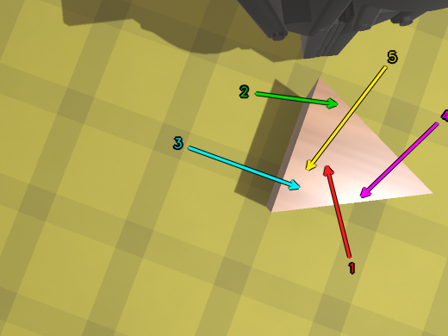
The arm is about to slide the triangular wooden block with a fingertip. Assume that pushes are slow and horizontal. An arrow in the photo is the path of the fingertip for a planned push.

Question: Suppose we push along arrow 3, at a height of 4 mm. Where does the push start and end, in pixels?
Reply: From (189, 147) to (297, 187)

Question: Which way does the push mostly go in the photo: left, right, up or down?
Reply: right

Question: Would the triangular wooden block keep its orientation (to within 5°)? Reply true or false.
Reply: false
